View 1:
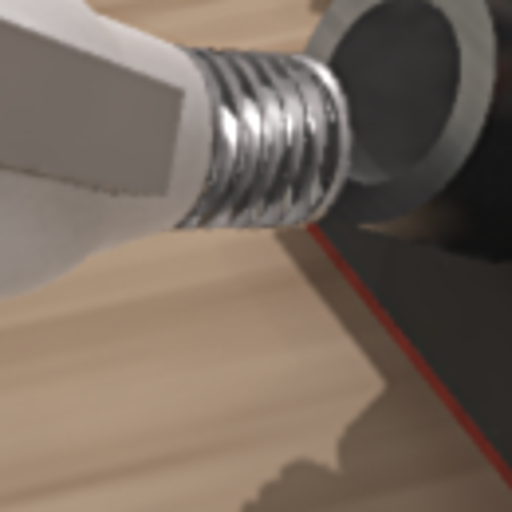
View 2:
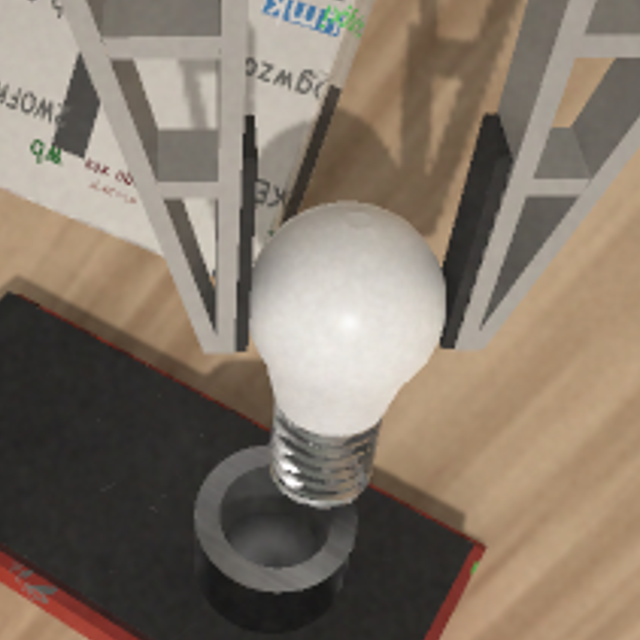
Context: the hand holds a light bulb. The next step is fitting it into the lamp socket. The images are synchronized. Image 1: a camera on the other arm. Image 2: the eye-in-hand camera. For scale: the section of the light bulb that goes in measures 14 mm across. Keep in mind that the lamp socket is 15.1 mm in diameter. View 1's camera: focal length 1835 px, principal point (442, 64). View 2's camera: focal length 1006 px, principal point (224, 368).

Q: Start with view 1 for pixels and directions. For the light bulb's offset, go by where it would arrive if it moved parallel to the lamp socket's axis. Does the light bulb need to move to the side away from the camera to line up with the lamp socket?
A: No
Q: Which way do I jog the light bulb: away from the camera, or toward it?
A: toward
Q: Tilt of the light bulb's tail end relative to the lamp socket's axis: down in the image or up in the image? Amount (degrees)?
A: Down, 13°
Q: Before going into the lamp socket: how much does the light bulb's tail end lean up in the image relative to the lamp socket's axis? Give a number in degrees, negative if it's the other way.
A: -13
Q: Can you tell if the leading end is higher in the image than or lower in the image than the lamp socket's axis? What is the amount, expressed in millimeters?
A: Lower, 6.3 mm
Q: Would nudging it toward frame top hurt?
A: No
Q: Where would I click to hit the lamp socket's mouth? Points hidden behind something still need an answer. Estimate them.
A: (387, 87)
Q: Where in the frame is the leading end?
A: (296, 141)
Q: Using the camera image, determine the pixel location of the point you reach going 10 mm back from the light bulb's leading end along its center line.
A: (195, 138)
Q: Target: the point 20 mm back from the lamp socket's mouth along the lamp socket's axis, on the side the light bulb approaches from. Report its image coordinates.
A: (194, 13)
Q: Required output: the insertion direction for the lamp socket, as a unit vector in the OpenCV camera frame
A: [0.65, 0.27, 0.71]
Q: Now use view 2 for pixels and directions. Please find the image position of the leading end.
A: (318, 470)
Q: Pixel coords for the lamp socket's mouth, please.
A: (276, 515)
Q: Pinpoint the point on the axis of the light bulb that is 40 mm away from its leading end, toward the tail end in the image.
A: (357, 220)
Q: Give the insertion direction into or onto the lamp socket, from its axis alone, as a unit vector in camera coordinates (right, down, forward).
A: [-0.02, 0.57, 0.82]
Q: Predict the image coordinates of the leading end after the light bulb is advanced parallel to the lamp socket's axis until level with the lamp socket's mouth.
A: (316, 480)
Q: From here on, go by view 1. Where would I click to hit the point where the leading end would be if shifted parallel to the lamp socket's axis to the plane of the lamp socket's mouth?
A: (322, 149)
